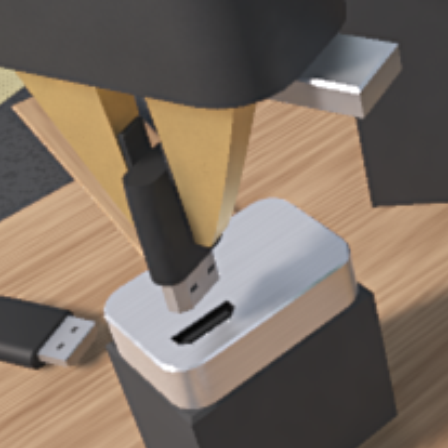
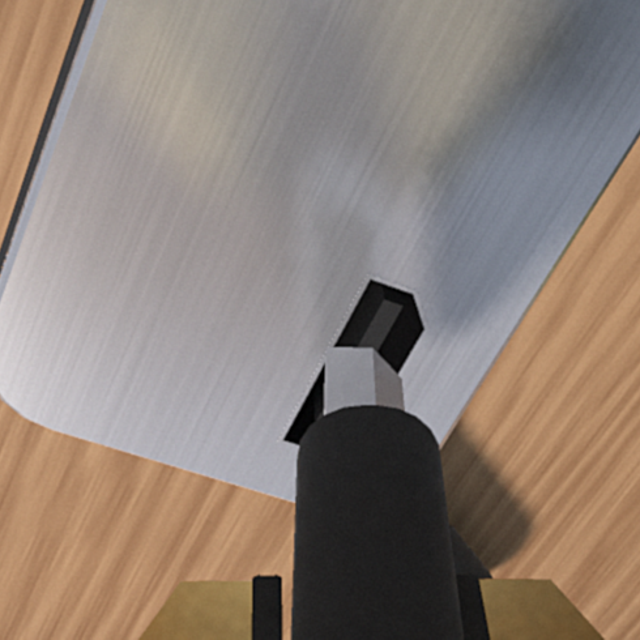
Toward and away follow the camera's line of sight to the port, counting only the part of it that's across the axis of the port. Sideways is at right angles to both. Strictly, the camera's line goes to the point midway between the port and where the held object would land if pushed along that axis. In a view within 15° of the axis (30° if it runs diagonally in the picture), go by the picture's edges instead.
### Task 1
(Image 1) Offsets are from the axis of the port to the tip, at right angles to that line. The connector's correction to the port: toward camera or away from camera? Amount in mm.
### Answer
Toward camera, 1 mm.
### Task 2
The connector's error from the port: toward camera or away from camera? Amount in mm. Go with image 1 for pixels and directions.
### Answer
Away from camera, 1 mm.
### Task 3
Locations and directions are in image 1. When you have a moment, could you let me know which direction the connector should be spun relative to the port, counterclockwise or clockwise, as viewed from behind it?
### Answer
Clockwise
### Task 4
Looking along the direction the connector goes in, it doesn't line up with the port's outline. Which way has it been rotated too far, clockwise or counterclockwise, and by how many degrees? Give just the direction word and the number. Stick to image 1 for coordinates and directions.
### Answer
counterclockwise 22
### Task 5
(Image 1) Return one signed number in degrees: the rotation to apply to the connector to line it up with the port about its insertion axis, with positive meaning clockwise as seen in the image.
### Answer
22
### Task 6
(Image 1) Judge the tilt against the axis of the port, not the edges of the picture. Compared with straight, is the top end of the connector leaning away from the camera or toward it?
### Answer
Away
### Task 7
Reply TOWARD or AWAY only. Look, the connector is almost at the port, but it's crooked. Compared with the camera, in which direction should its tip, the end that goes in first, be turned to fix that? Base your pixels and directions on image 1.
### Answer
AWAY
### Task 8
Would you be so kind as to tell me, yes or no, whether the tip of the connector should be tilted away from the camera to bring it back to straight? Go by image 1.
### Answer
Yes
